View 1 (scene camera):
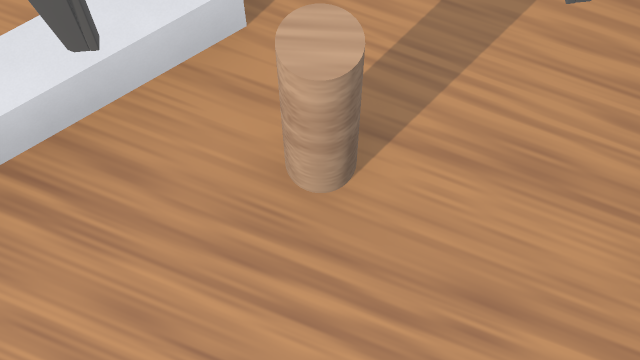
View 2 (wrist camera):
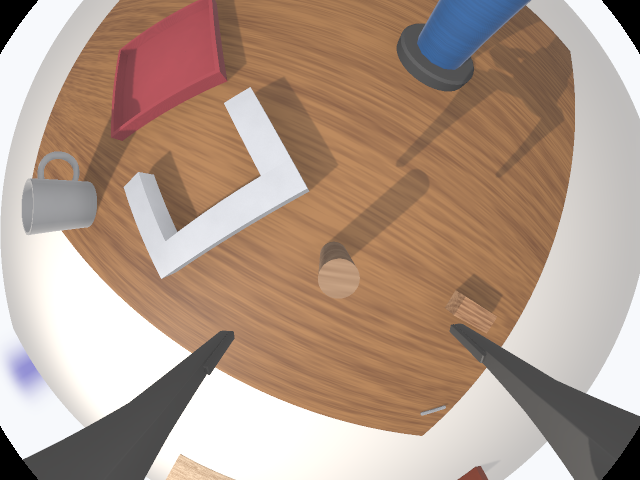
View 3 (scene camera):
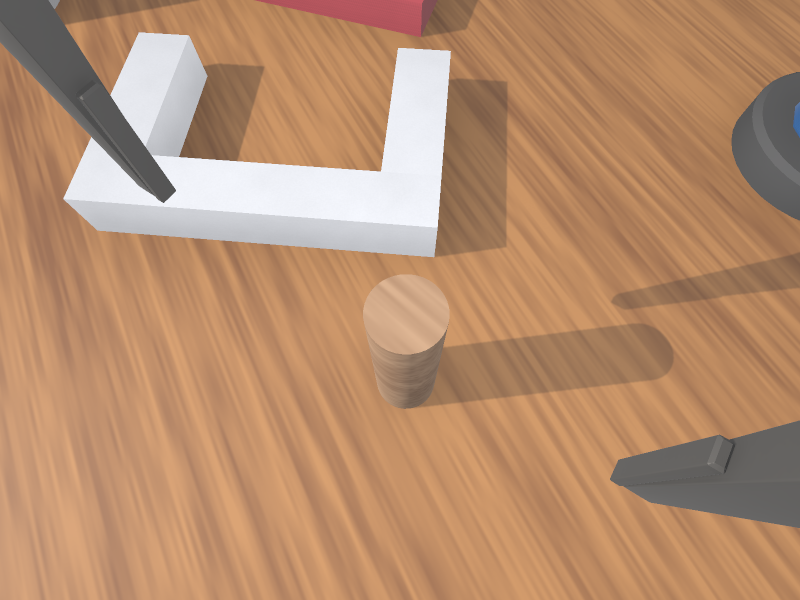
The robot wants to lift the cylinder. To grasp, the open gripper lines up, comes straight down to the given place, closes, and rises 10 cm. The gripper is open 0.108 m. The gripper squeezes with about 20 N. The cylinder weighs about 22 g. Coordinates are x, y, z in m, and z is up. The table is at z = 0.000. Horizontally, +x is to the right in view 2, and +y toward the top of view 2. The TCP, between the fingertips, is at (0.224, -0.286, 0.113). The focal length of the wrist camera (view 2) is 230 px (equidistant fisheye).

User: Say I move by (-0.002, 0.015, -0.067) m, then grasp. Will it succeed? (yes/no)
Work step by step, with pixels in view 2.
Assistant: Open fingertips: (262, 270) and (406, 268)
Their height above the table: 0.046 m
Way in: clear.
The fingers overlap it by 0.031 m from their tips.
Width at the pads: 0.024 m
Once gripped, the pads press on it about 5° from head-on.
Weight: about 22 g
Center of mass: (335, 264), 0.003 m horizontally from the middle of where it's gripped
The pads can hold that.
Answer: yes

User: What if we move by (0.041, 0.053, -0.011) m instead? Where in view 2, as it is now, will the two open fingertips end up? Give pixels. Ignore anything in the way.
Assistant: (318, 223) and (505, 225)

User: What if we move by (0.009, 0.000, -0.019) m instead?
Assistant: (260, 319) and (447, 312)

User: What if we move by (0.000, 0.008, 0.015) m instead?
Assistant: (220, 335) and (467, 327)

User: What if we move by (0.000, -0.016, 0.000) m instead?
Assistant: (238, 359) and (443, 352)
